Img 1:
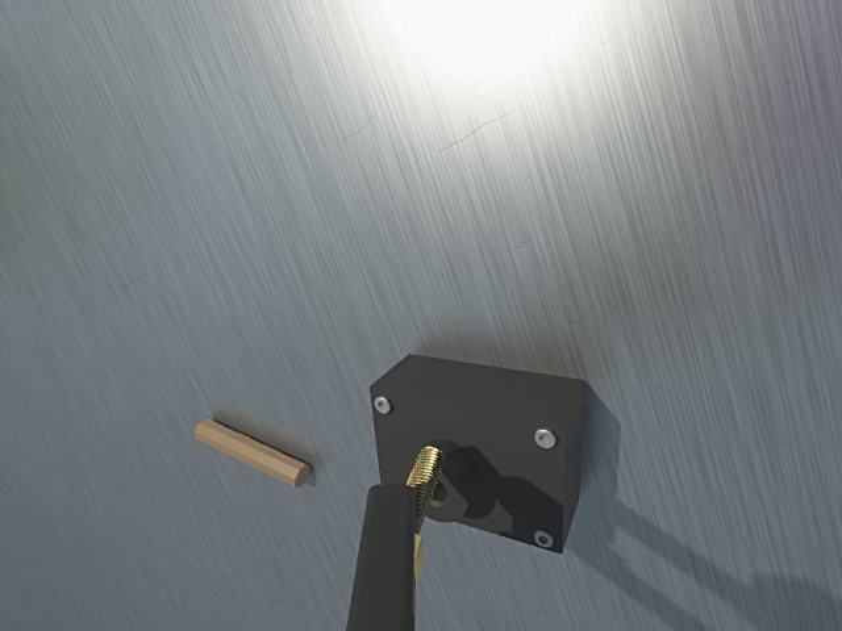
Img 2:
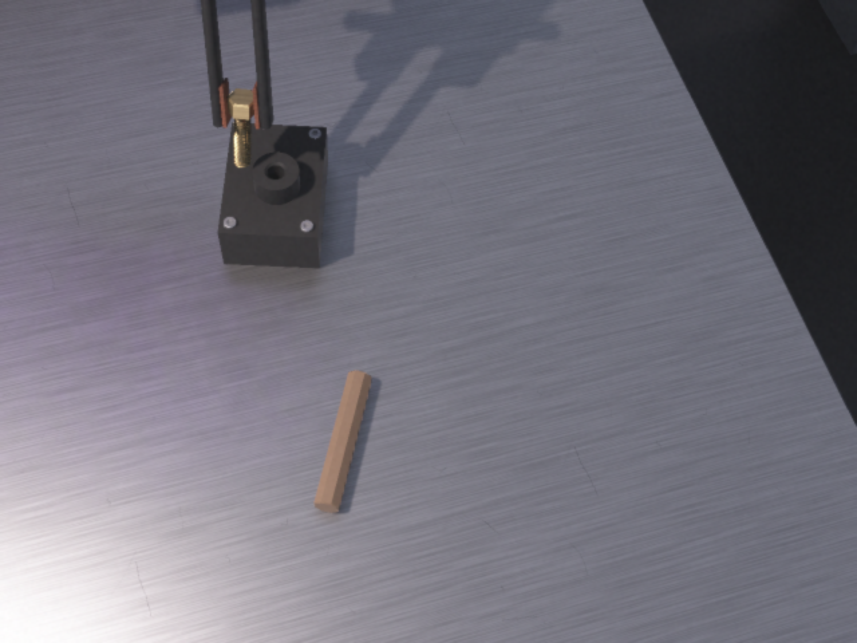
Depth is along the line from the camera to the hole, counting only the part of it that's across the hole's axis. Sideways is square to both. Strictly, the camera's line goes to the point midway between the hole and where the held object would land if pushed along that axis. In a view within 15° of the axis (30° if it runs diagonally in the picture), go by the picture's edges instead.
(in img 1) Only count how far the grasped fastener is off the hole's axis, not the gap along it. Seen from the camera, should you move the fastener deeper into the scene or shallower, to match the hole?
Deeper
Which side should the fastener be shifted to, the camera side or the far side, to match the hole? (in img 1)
The far side, 14 mm.
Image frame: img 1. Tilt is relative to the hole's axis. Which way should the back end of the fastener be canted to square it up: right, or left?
It should be canted left.
